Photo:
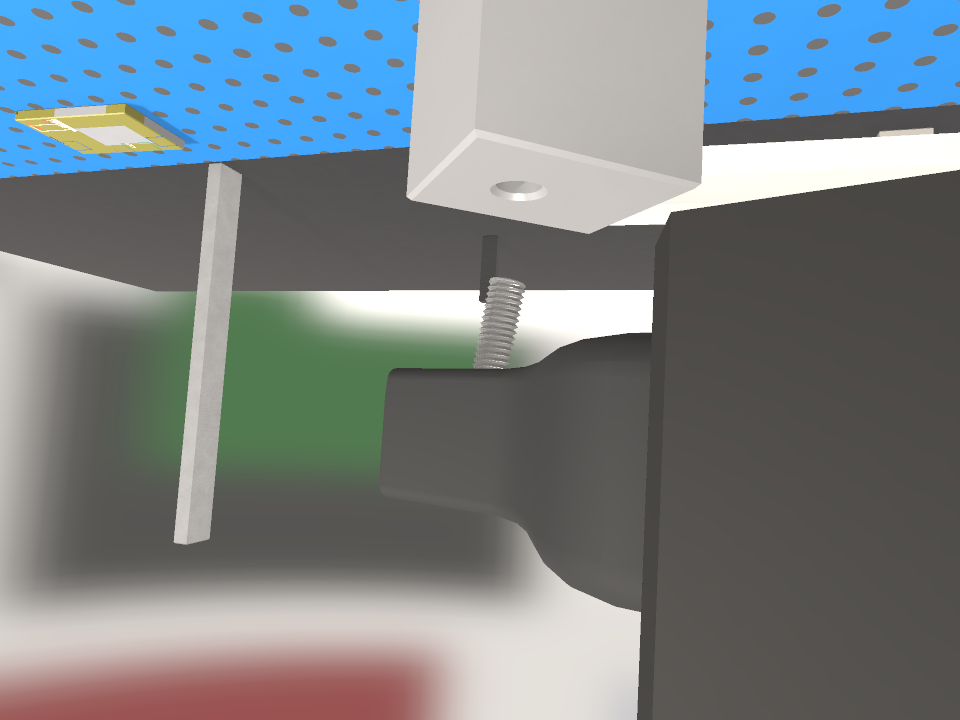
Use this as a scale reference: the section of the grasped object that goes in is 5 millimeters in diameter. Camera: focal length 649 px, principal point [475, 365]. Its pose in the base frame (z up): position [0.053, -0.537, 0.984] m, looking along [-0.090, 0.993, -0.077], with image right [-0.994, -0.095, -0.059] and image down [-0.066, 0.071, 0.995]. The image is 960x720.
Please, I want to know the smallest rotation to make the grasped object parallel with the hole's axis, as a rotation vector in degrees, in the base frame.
[1, -8, 0]
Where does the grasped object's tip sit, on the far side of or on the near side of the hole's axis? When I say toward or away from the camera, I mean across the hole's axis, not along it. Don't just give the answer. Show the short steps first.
Tip at [507, 281], hole at [518, 191]
Gap along the axis ≈ 10.8 mm
Pushed straight in, it lands at [512, 201]
Its miss has a component of 10.6 px to the far side
Scale that way ≈ 2.62 px/mm
Offset = 10.6 / 2.62 = 4.0 mm
Final answer: far side
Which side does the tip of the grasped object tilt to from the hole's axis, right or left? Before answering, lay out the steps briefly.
Tip at [507, 281]
10 mm back along its center line: [492, 356]
If it were straight, that would be at [503, 357]
The difference has a component of 11.0 px left
At about 7.69 px/mm, that's 11.0 / 7.69 = 1.4 mm
Its back end leans asin(1.4 / 10) = 8° that way, so its tip points right
Final answer: right
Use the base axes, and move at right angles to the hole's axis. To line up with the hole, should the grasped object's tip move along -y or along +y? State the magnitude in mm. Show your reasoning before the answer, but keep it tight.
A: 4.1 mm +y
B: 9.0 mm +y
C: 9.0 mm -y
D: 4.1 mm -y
Move right ≈ 0.7 mm, along [-0.99, -0.14, 0.00]
Move to the far side ≈ -4.0 mm, along [-0.14, 0.99, 0.00]
y: 0.7 × -0.14 + -4.0 × 0.99 = -4.1 mm
Final answer: D
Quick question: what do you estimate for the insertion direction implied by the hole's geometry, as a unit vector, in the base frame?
[0.00, 0.00, -1.00]
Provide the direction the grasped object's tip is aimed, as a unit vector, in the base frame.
[-0.14, -0.01, -0.99]
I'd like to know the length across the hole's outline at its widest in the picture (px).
46
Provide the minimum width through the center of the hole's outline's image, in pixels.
16
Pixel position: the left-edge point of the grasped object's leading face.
[489, 278]
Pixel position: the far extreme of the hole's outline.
[518, 199]
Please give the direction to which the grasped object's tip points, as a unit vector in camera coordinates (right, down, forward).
[0.20, -0.98, 0.08]
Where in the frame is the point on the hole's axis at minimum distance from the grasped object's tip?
[514, 275]
